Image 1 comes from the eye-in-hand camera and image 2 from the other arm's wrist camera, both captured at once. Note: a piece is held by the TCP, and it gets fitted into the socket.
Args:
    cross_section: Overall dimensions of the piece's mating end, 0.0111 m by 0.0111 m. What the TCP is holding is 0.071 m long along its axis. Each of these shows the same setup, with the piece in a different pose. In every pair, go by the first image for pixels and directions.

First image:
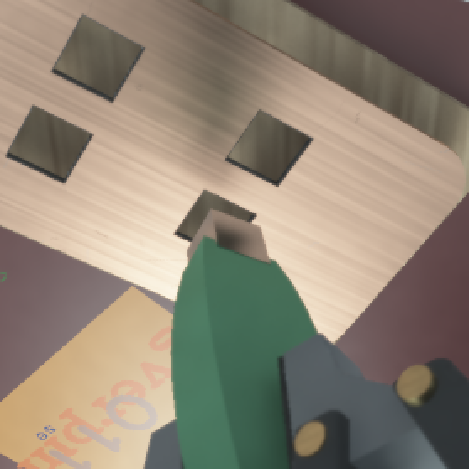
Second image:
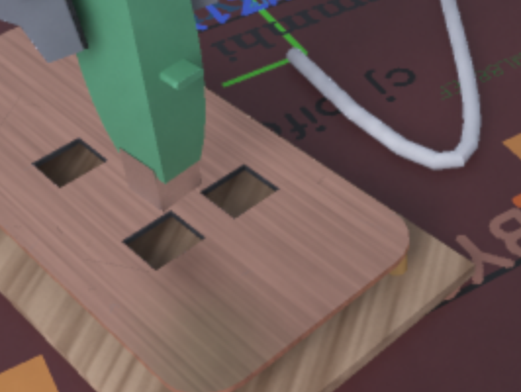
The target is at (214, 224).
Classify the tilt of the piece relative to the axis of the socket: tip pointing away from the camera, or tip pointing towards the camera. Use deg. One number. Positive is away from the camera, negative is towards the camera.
-2
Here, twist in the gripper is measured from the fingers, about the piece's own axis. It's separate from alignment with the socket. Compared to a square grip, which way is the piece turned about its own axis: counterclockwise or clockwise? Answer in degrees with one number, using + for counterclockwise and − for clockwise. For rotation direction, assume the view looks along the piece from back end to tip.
22
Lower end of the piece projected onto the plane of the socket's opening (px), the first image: (218, 206)

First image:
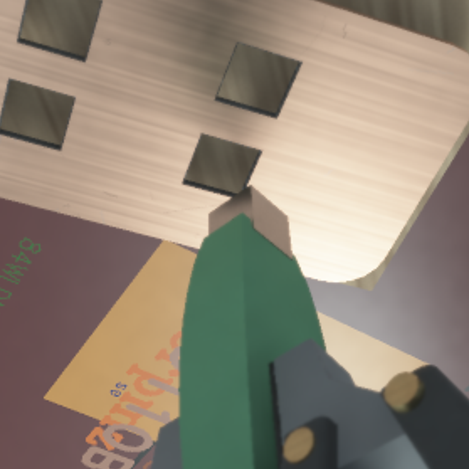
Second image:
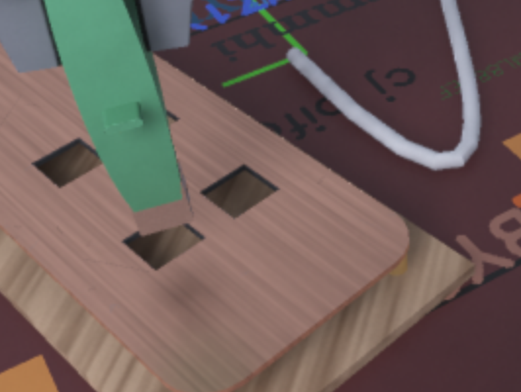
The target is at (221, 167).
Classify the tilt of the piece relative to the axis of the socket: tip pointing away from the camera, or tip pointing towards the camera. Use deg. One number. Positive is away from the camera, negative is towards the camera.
-5
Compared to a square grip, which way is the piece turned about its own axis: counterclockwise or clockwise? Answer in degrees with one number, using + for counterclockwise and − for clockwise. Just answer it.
2
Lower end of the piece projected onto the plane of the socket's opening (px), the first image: (245, 176)

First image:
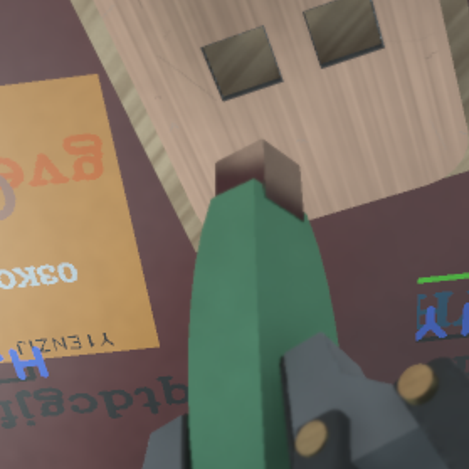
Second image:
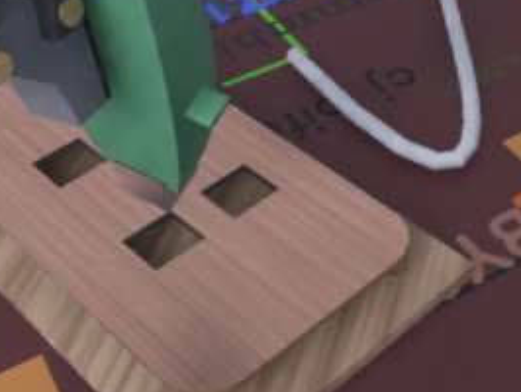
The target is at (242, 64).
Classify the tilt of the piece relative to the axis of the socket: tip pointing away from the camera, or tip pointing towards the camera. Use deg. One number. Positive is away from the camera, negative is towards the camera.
-22
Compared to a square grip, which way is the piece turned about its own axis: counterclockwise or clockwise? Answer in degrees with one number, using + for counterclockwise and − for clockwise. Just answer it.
3
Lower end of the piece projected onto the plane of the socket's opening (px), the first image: (249, 100)

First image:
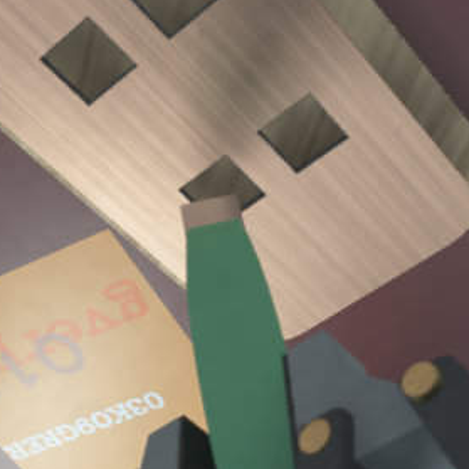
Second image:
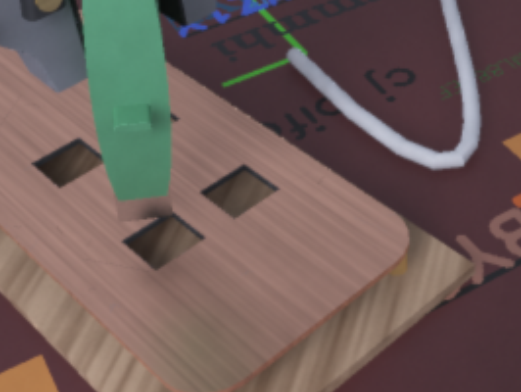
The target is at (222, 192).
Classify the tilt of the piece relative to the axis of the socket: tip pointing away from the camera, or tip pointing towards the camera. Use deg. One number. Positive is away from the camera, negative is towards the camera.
-7
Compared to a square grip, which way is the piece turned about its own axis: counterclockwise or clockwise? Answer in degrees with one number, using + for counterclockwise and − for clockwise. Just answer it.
-32
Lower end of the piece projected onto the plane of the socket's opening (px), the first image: (211, 188)
